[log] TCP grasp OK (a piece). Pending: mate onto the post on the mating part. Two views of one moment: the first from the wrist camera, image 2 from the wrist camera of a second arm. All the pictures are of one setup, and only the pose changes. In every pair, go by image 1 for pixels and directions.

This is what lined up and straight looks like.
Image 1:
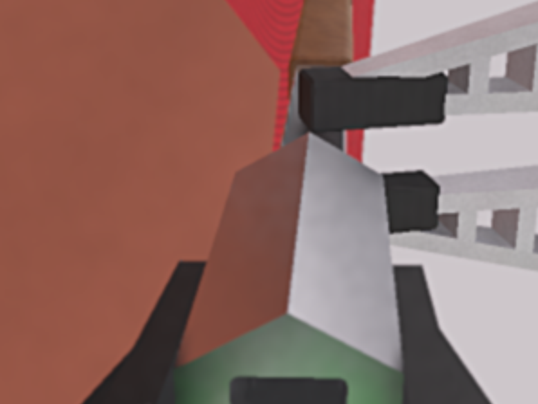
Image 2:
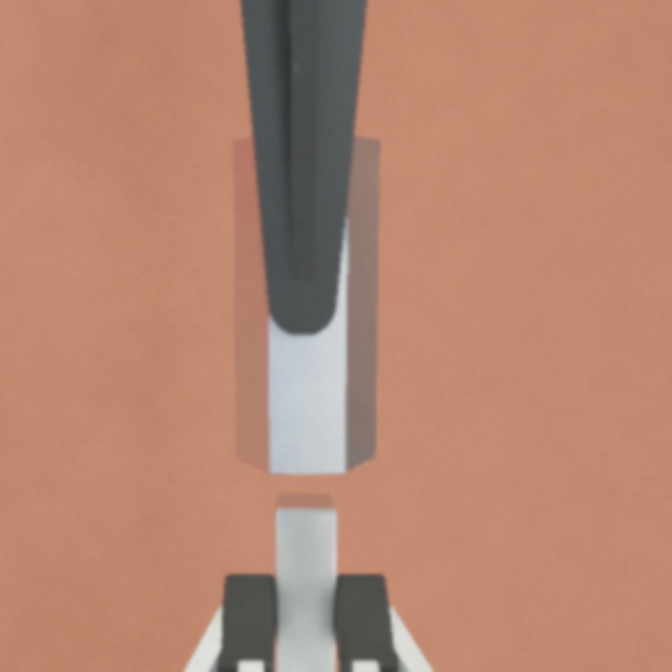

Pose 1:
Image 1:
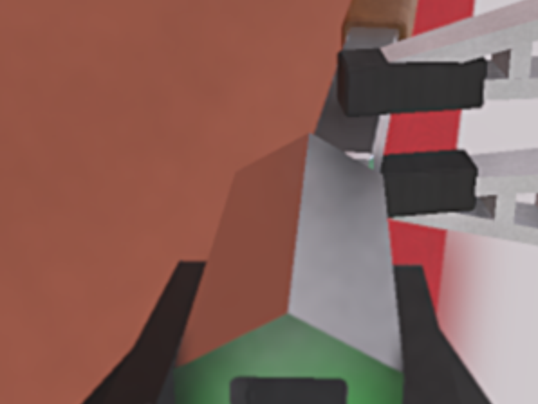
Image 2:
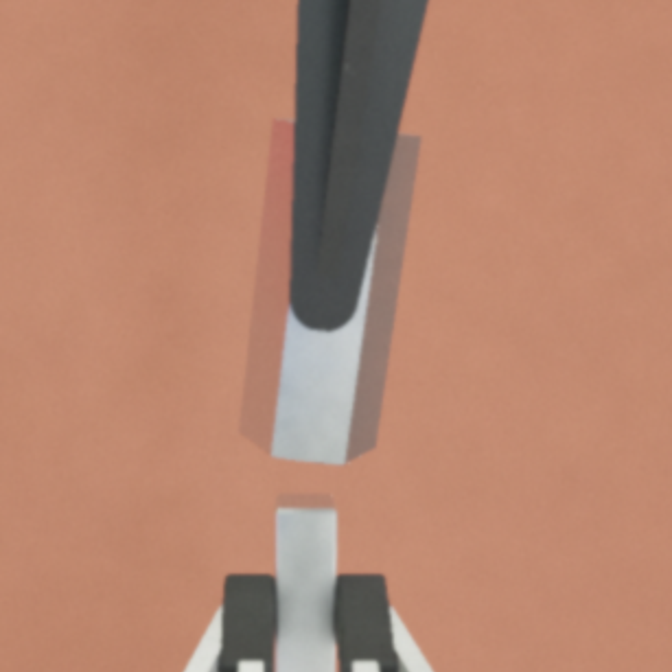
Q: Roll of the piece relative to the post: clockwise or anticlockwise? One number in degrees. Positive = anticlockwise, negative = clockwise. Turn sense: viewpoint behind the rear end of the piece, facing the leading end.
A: -1
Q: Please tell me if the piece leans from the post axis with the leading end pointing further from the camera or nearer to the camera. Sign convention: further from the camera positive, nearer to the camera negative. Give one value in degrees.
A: 8
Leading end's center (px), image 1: [309, 211]
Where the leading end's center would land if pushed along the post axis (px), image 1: [318, 181]

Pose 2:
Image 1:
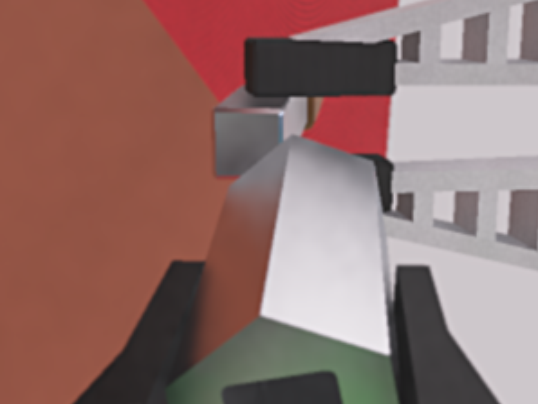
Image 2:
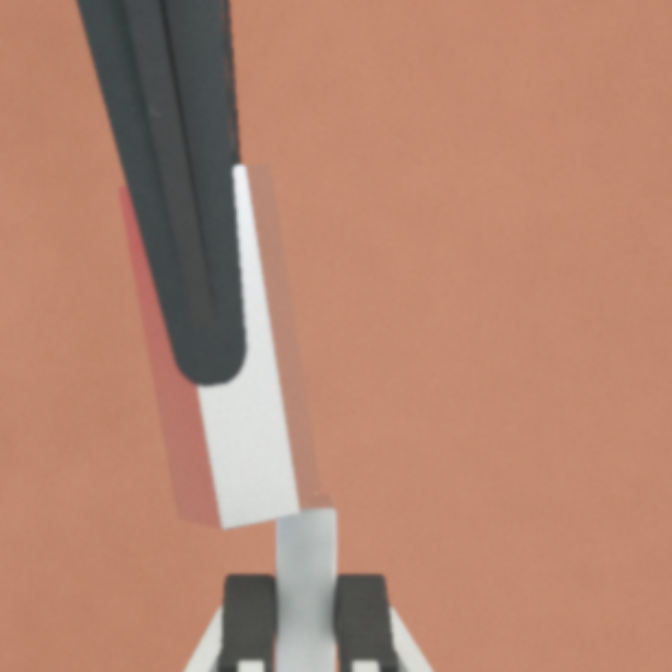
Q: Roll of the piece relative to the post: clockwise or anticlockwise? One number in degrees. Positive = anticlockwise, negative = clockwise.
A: 11
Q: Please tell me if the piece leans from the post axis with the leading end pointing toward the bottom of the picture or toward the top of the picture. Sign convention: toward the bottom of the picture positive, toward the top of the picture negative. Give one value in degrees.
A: -9
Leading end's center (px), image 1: [309, 211]
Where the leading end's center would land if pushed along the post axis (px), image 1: [309, 208]
